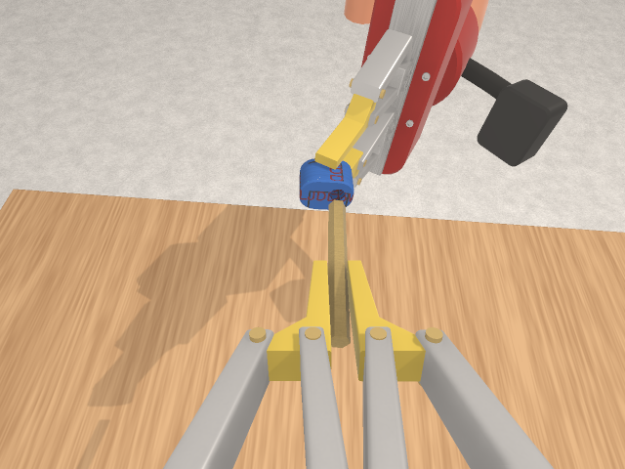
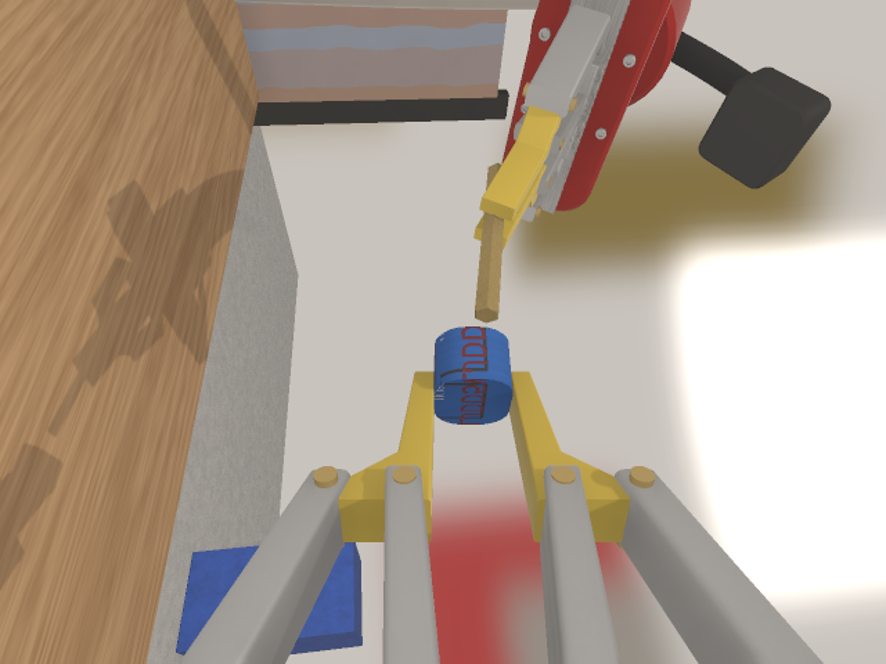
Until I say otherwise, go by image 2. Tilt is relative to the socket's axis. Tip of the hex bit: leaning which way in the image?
Left
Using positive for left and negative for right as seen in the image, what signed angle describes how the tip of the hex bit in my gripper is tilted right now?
6°
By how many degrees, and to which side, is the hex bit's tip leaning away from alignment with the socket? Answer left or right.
6 degrees, left
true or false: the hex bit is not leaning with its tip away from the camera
true
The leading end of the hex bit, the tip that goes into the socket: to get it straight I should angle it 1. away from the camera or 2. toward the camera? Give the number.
1
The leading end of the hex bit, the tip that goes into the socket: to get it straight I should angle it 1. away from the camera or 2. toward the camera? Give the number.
1
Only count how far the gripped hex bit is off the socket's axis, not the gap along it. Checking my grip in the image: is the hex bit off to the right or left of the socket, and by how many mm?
Right, 3.0 mm
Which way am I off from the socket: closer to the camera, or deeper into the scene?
Deeper into the scene.
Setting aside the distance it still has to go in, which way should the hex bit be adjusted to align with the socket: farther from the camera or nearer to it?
Nearer
